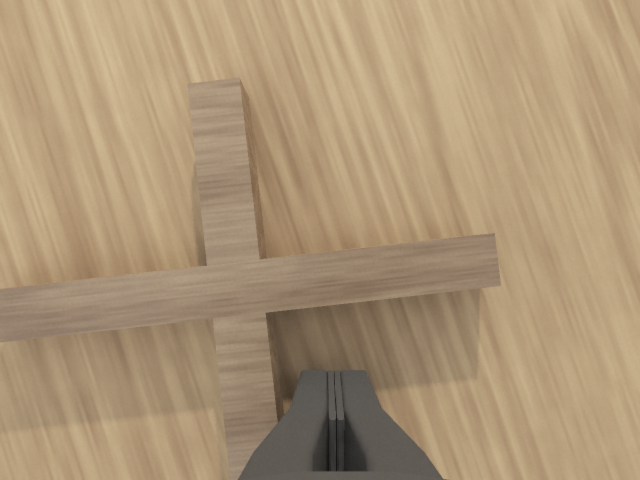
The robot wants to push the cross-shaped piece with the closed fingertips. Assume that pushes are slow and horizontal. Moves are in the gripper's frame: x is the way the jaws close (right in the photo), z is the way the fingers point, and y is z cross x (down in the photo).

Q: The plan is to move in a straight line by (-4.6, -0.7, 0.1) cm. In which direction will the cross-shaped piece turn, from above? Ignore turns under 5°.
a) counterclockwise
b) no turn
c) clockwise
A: c

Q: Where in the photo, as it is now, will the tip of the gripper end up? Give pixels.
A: (194, 379)

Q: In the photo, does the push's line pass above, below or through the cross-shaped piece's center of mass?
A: Below it
